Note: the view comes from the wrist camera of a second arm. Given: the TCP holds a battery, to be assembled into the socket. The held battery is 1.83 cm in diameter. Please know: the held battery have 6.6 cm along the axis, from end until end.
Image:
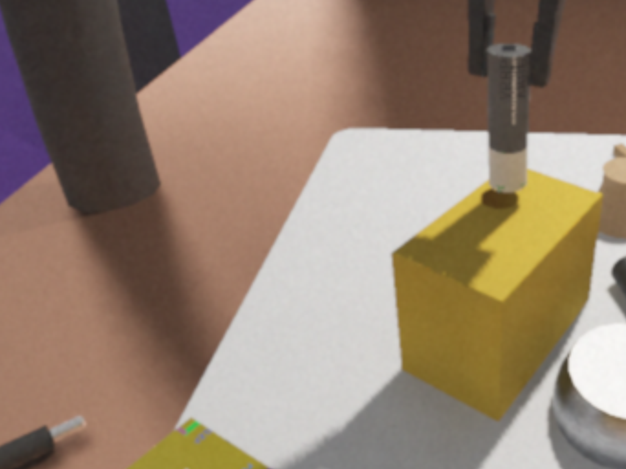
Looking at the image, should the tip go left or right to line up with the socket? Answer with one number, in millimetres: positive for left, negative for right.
+4
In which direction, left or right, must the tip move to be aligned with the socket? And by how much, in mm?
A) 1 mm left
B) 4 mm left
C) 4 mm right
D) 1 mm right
B
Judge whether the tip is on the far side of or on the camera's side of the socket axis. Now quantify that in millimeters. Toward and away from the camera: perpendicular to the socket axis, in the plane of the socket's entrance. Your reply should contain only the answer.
1 mm to the camera's side
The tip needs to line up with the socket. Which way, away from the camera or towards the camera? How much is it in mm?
1 mm away
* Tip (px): [507, 183]
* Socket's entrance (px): [499, 197]
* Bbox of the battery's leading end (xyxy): [488, 173, 526, 192]
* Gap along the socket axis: 9 mm
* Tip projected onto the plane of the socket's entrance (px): [507, 199]
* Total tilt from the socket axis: 2 degrees
